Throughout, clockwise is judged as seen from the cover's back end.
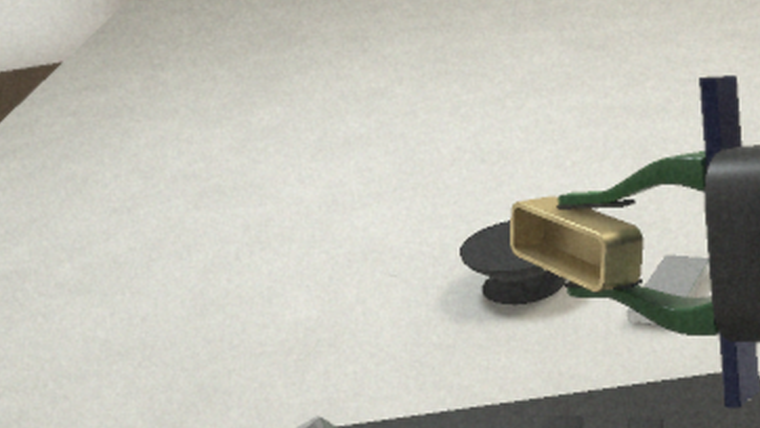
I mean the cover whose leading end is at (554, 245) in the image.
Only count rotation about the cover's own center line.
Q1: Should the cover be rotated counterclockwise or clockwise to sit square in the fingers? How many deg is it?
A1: 13° clockwise
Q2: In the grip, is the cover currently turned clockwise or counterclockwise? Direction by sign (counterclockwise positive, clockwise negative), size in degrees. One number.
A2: 13
